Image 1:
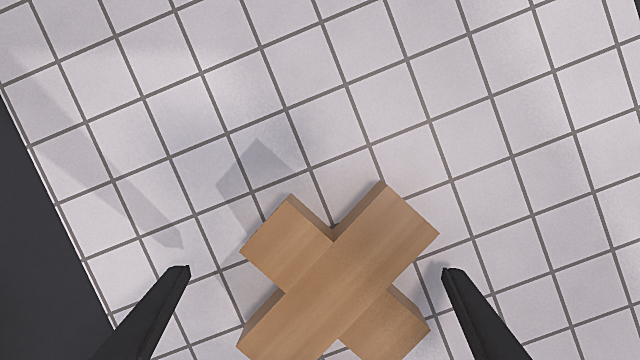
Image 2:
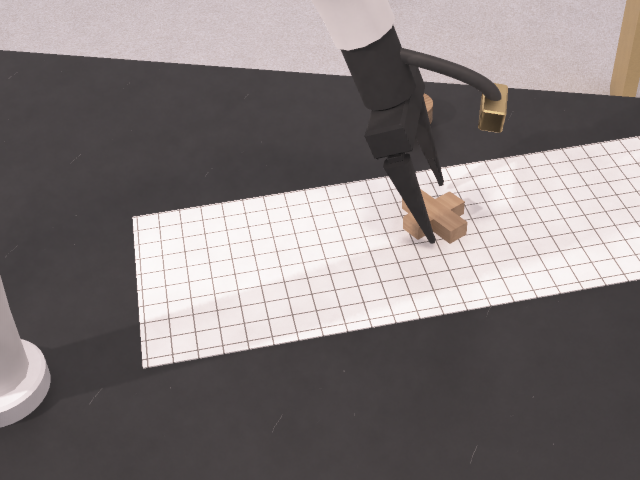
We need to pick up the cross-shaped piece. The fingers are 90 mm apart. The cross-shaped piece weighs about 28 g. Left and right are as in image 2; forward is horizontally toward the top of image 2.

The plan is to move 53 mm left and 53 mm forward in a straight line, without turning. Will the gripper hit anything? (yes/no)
yes
